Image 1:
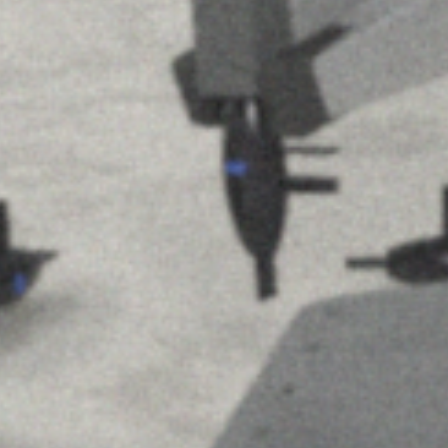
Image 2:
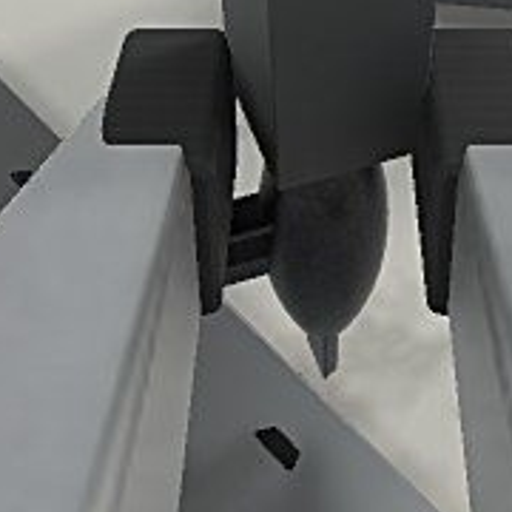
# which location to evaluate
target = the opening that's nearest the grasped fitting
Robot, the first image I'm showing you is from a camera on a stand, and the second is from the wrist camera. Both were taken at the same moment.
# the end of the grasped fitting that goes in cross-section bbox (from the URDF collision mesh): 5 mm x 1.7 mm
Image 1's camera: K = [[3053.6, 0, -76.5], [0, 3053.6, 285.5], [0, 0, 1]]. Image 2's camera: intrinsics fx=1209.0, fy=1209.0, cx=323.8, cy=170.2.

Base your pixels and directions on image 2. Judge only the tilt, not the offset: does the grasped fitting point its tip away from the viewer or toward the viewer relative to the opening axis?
Away

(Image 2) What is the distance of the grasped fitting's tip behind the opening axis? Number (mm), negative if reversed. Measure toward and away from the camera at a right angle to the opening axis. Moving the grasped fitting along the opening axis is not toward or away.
4

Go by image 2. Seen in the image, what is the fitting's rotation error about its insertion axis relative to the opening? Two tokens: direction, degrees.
clockwise 21

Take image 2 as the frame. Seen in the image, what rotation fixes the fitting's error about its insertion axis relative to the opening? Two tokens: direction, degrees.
anticlockwise 21

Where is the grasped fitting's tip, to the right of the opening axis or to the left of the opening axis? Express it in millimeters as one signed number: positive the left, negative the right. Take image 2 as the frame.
-4

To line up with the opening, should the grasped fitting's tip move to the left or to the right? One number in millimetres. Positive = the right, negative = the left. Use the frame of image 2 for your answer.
-4

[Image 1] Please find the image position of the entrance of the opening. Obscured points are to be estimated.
(311,349)

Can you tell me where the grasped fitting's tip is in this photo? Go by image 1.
(266,299)

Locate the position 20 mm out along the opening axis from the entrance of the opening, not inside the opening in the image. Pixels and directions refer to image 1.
(291,227)

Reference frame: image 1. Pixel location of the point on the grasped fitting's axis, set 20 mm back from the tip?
(255,176)

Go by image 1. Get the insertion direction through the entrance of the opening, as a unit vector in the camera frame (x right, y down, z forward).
[0.18, 0.96, 0.21]

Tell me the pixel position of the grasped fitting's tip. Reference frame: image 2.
(323,356)

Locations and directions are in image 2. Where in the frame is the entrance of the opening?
(279,446)

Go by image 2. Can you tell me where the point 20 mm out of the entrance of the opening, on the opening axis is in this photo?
(283,323)

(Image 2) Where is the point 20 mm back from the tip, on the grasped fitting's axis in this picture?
(323,228)

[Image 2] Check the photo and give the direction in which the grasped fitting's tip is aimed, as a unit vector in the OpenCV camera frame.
[0.00, 0.65, 0.76]

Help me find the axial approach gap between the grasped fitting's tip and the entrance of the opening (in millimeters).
9

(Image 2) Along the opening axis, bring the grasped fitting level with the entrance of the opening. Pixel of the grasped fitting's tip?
(319,409)

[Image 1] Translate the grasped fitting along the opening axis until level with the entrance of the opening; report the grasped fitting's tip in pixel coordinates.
(275,354)
